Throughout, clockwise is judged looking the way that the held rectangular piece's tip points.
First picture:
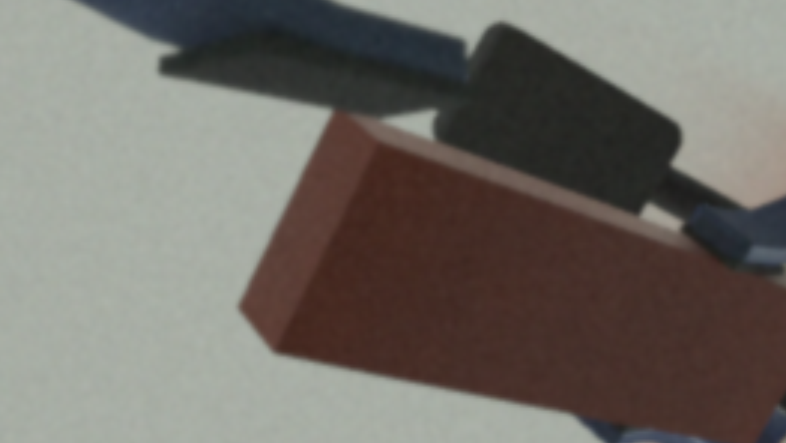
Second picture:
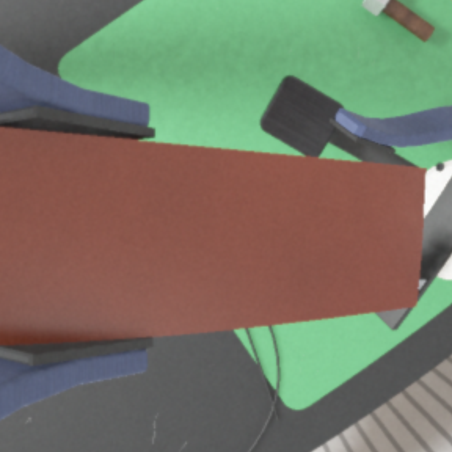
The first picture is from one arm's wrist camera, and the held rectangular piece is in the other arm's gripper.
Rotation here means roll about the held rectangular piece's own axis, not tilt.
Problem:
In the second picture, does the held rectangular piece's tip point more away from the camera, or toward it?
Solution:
away

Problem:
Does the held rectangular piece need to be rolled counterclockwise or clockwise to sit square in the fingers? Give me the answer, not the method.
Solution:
counterclockwise
